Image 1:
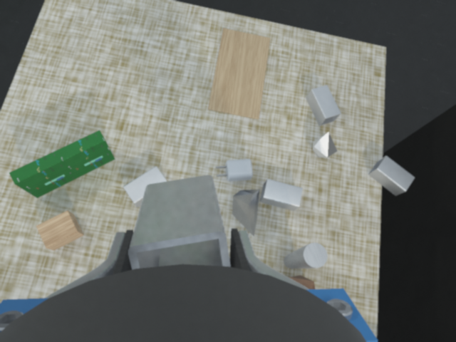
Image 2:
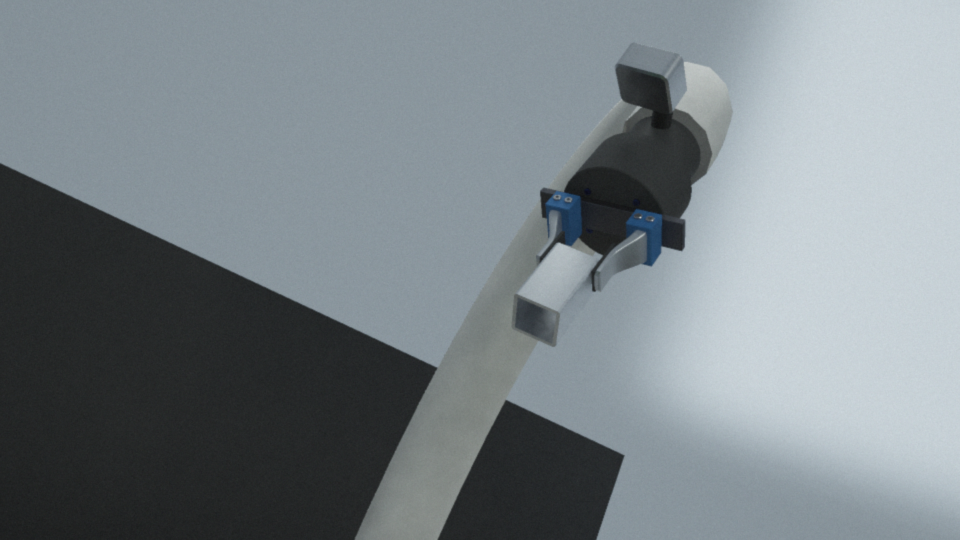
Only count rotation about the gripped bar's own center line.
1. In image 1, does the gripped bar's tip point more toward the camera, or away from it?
away
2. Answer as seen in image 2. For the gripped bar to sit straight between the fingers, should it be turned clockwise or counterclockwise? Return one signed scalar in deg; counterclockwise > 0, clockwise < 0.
10
